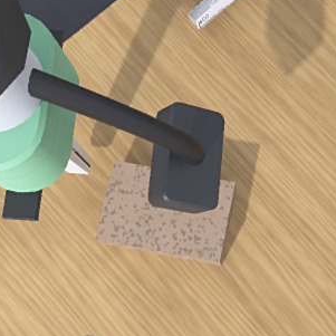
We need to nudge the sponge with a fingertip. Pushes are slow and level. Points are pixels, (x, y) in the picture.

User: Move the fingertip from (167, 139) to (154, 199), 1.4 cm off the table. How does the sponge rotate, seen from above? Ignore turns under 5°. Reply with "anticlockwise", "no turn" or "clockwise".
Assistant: anticlockwise
